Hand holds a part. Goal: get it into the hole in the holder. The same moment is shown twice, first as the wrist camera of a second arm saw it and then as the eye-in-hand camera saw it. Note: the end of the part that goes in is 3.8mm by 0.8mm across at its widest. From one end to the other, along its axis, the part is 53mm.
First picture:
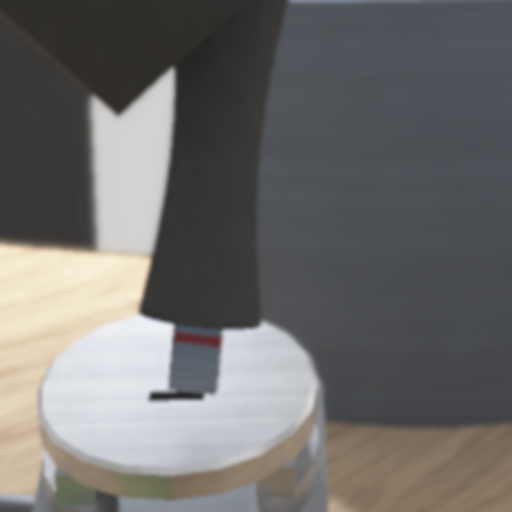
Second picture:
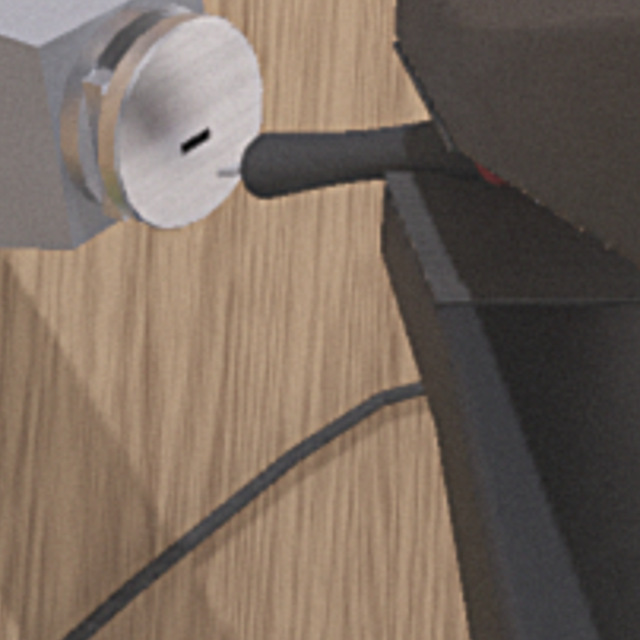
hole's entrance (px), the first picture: (176, 395)
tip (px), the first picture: (192, 390)
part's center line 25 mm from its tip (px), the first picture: (223, 65)
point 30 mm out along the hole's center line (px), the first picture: (152, 42)
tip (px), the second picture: (227, 169)
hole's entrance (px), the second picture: (195, 141)
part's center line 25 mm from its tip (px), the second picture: (428, 148)
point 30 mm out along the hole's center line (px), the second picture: (435, 228)
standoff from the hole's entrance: 3 mm
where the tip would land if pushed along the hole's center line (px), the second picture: (209, 162)
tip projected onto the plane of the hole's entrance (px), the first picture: (194, 419)

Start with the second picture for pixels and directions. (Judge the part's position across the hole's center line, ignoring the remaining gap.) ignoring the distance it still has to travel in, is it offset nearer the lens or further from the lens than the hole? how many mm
further from the lens, 3 mm

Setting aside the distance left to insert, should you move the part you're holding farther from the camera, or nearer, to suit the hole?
Nearer

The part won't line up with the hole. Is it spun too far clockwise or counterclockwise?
It's spun 10° too far clockwise.

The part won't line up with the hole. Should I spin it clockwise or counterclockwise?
Spin it 10° counterclockwise.

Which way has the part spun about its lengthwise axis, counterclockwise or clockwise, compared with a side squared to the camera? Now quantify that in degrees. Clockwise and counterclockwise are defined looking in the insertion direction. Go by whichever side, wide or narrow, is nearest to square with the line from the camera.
Can't tell exactly from this view: probably between 7° counterclockwise and 39° counterclockwise. A closer look or another angle would help.

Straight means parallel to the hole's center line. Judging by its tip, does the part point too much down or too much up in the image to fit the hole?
down

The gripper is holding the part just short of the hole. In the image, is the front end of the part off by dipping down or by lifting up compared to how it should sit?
down

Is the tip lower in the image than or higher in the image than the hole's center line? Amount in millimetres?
lower, 2 mm

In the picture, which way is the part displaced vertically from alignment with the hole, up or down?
Down

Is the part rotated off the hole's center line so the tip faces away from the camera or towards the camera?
away

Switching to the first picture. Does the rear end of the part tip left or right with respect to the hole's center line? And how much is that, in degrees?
right, 9°

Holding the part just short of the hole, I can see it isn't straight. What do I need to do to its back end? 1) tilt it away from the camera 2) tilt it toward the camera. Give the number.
2

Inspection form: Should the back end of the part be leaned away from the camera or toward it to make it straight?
The back end should be leaned 19° toward the camera.
